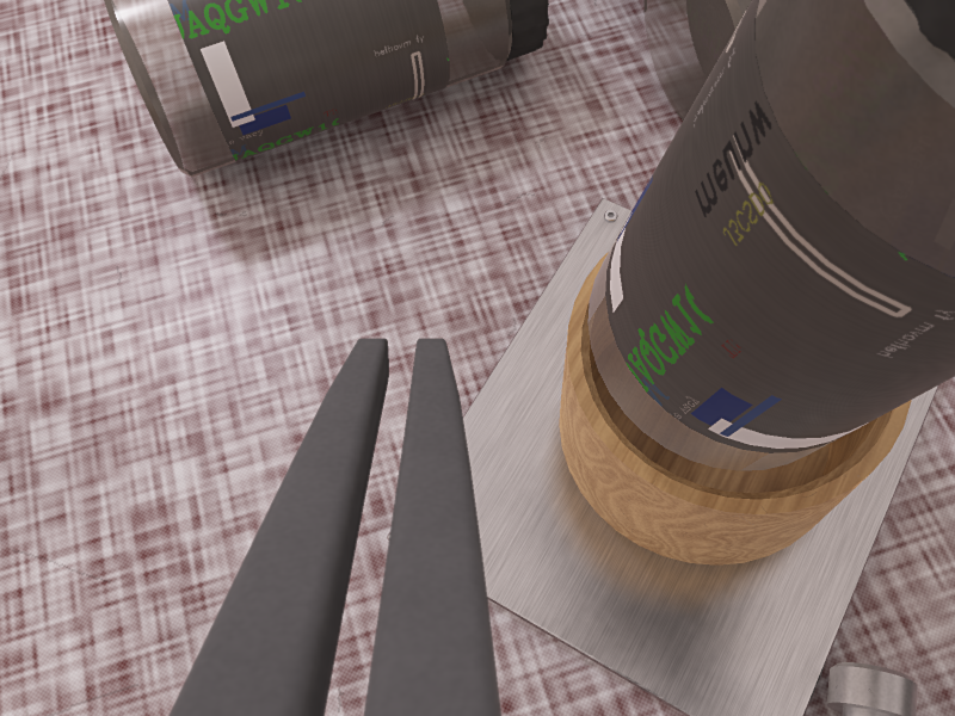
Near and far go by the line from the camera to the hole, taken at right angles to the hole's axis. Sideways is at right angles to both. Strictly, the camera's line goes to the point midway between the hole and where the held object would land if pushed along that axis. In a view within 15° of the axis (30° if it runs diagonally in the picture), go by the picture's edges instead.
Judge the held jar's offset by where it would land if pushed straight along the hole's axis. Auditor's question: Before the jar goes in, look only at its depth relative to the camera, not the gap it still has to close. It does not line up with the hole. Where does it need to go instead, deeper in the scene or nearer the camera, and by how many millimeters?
Deeper in the scene, 5 mm
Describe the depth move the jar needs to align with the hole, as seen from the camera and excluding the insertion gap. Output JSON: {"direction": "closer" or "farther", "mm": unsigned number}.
{"direction": "farther", "mm": 5}
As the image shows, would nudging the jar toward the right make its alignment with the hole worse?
No
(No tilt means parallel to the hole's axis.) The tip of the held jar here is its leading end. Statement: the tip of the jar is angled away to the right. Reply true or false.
false
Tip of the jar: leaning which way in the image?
Left
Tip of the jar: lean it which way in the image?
Right
